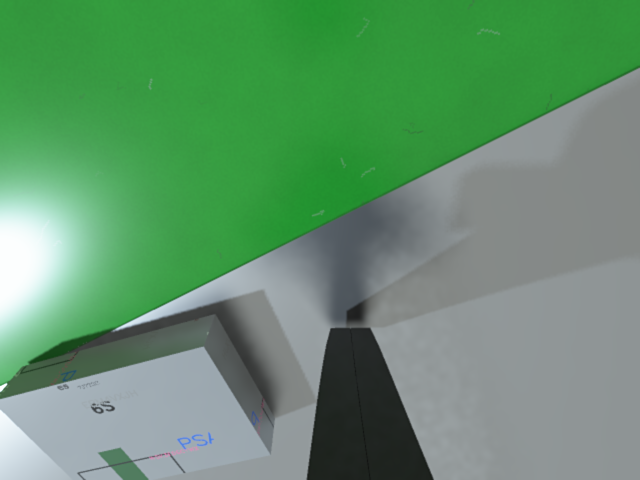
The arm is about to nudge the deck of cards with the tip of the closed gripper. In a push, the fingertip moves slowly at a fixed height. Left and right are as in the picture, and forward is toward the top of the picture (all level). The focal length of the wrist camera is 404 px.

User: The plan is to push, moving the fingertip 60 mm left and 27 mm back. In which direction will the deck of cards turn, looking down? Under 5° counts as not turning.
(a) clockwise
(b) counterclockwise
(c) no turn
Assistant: c
